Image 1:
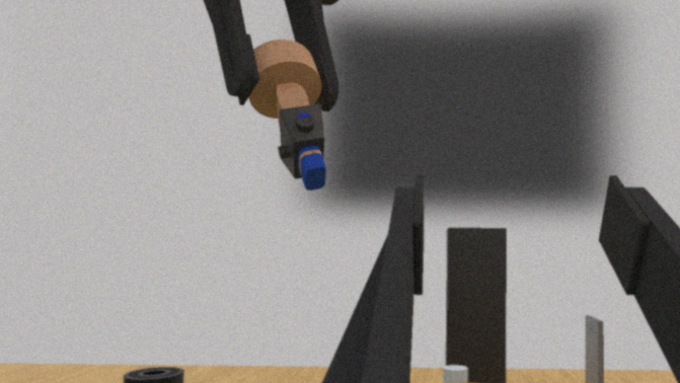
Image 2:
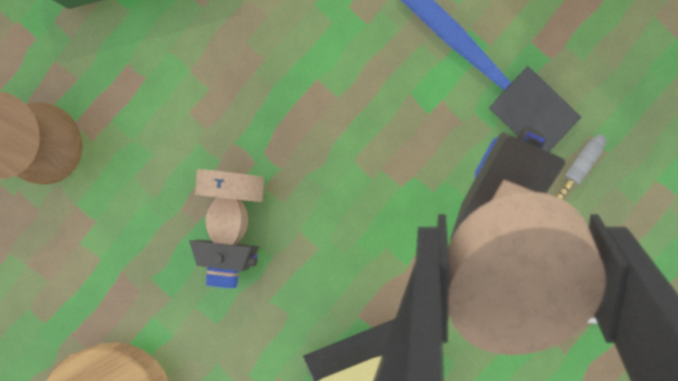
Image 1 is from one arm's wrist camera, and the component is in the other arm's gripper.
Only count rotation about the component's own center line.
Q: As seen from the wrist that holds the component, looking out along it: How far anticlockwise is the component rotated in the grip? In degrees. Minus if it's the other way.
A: -23.9
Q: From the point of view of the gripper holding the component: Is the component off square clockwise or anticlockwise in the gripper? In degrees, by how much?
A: clockwise, 23.9 degrees
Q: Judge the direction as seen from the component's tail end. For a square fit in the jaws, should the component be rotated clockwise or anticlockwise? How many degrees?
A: anticlockwise, 23.9 degrees
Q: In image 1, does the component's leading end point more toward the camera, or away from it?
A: toward
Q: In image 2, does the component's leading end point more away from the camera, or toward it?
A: away
